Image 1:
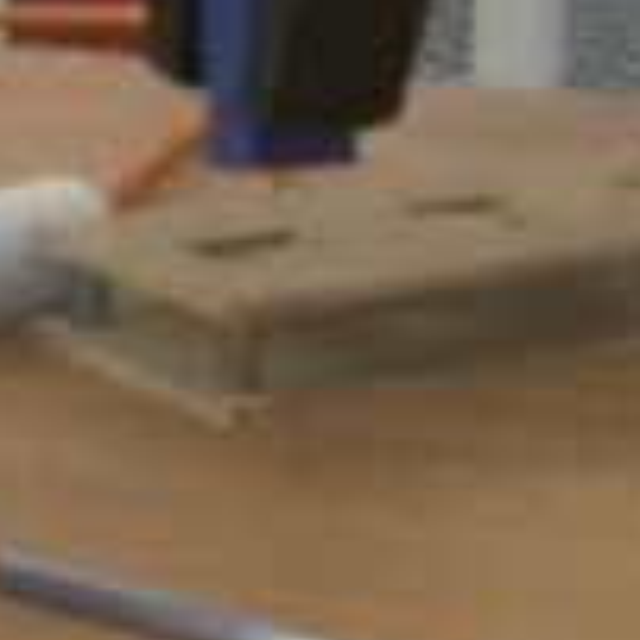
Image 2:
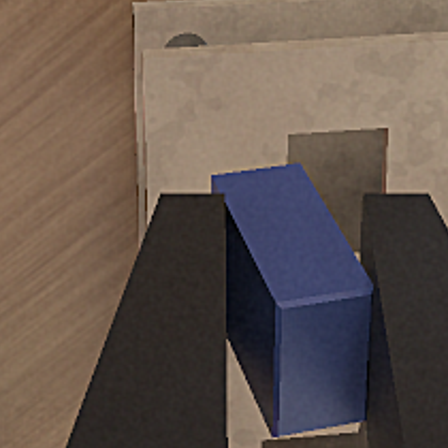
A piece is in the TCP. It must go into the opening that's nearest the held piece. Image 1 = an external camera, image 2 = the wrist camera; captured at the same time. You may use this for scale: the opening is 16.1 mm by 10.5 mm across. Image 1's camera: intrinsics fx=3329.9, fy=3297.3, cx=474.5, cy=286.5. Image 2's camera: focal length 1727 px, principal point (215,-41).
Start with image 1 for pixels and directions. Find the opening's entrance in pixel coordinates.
(260,246)
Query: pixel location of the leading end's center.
(283,167)
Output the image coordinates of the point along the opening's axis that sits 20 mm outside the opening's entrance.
(263,76)
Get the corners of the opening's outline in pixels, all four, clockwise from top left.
(175,245), (291,228), (344,247), (227,264)
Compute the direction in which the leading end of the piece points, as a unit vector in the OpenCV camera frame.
[0.02, 0.99, 0.12]
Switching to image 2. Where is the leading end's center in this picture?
(253,230)
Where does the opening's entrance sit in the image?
(336,199)
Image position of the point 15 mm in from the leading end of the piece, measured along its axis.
(301,322)
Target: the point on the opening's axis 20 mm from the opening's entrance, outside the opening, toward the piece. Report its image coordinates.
(377,307)
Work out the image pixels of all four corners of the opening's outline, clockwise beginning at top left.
(287,134), (388,127), (383,261), (285,269)
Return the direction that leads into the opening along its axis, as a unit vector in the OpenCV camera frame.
[-0.13, -0.38, 0.92]
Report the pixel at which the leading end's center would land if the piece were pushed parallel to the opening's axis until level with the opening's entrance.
(236,169)
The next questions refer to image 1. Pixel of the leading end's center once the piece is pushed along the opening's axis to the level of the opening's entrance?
(281,270)
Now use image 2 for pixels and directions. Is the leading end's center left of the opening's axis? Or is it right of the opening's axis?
Left
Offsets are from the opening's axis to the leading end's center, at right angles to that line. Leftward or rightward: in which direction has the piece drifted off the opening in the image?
Leftward
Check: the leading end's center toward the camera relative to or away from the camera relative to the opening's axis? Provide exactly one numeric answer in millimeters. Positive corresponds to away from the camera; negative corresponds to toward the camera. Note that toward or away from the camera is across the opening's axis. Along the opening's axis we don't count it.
-7.2
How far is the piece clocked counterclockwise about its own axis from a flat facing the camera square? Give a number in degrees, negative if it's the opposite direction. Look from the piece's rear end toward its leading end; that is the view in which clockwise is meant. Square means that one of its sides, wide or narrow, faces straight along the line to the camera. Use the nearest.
-24
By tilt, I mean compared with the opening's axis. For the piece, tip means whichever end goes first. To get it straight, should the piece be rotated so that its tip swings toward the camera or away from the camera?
Away from the camera
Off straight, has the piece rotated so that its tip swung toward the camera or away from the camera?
Toward the camera
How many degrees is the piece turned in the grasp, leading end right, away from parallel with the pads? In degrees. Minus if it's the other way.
-15
